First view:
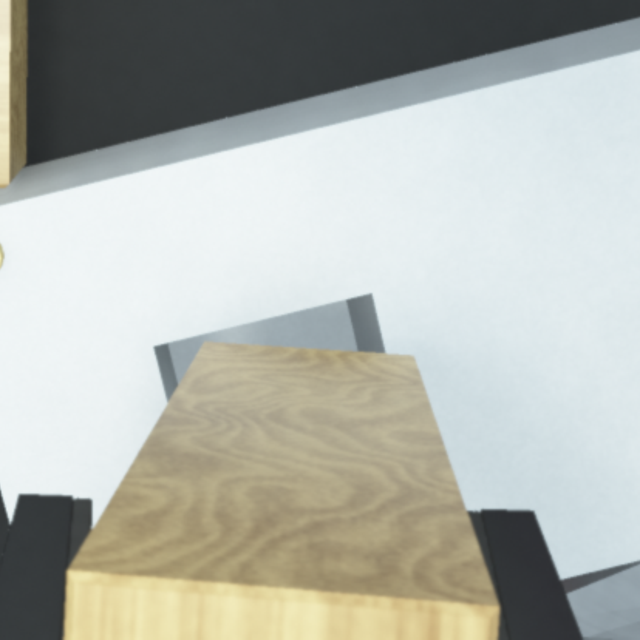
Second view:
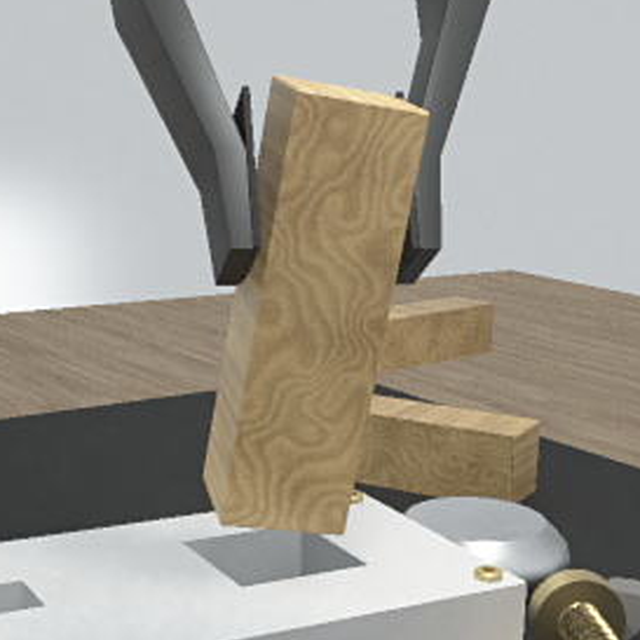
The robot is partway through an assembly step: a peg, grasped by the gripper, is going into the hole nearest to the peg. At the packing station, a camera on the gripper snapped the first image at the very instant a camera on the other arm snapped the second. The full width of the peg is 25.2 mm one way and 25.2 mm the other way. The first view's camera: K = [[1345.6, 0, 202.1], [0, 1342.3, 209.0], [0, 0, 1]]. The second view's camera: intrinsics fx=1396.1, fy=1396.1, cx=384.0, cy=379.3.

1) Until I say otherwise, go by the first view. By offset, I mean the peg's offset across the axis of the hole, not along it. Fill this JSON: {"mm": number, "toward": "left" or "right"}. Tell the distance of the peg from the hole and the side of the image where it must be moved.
{"mm": 0.8, "toward": "left"}
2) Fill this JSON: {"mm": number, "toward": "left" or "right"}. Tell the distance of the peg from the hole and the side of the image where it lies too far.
{"mm": 0.8, "toward": "right"}
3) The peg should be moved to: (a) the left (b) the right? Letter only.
a
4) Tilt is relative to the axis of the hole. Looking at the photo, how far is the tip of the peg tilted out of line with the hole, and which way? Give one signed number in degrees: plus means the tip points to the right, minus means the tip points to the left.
6°
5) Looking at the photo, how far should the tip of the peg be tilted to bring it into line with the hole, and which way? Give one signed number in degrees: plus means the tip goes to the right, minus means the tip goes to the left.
-6°
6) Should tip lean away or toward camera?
toward
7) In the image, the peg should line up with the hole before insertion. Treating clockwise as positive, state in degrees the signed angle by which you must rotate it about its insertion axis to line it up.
-16°
